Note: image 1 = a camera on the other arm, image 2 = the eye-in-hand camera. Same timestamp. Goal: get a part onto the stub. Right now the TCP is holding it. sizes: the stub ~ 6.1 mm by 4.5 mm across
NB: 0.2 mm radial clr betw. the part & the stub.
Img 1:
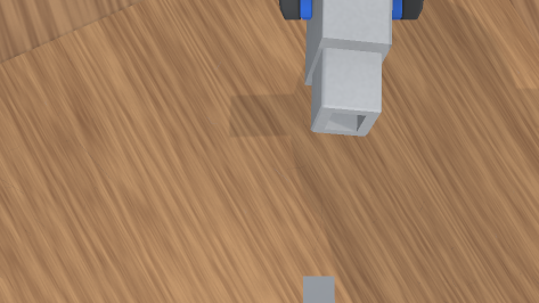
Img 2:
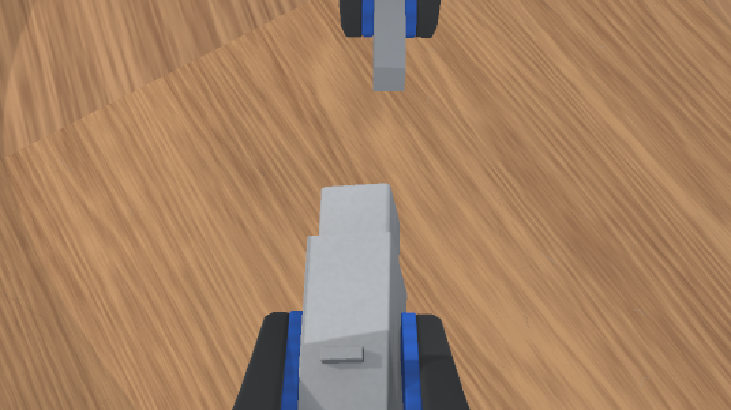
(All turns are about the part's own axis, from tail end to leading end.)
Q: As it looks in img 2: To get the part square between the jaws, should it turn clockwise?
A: yes
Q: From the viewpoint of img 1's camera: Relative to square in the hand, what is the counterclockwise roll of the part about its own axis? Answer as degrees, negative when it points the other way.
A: -9.6
